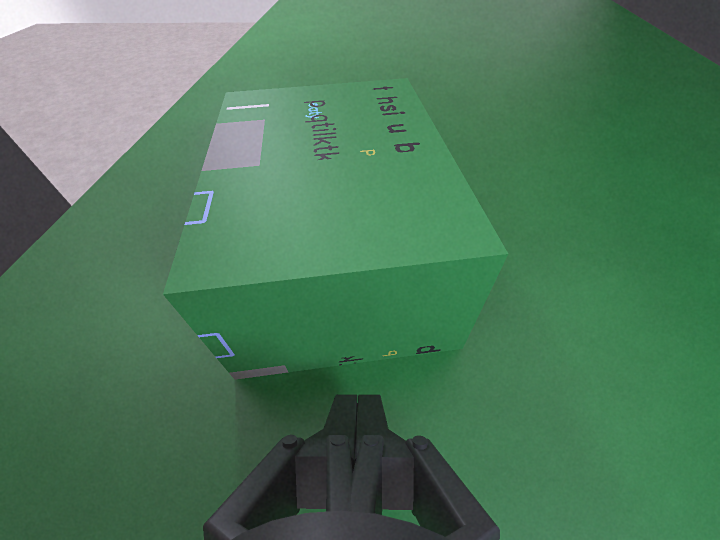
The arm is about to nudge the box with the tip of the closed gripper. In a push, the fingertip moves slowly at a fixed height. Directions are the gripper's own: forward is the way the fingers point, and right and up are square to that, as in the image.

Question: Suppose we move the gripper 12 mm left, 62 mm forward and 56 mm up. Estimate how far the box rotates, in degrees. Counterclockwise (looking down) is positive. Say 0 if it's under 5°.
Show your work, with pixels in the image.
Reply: The push goes from (358, 414) to (339, 262).
In the image, it goes mostly up.
The center of mass is at (332, 208). Projected to the push's height, it's at (334, 223).
The push's line passes through the center of mass.
Pushing up, through the center of mass, slides it with almost no turn.
Answer: 0

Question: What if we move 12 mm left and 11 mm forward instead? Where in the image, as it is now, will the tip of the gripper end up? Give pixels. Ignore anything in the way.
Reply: (331, 399)
